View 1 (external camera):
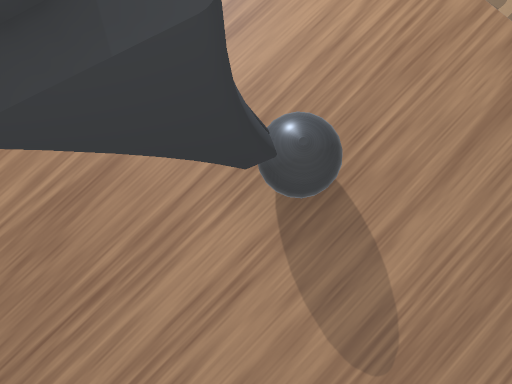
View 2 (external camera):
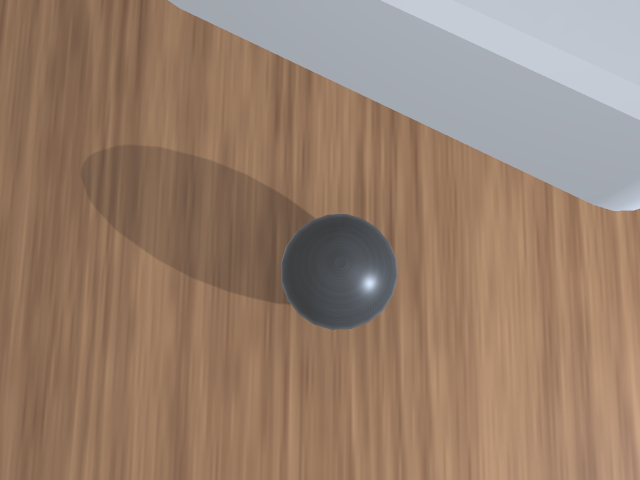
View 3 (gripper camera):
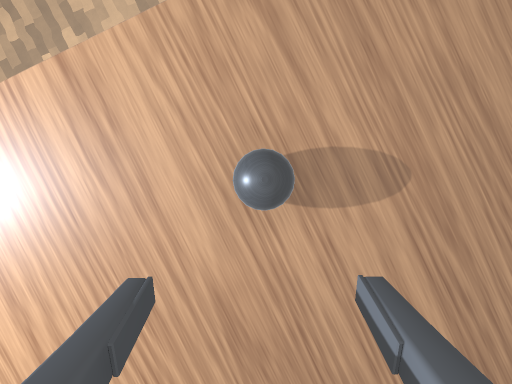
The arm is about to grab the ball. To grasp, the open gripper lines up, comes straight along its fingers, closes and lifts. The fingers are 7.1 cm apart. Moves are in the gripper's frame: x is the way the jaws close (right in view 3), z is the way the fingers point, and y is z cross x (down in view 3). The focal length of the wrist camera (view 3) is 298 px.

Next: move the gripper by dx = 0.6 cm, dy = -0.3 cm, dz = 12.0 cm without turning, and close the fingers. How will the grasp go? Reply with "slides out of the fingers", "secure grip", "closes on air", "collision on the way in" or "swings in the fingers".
closes on air
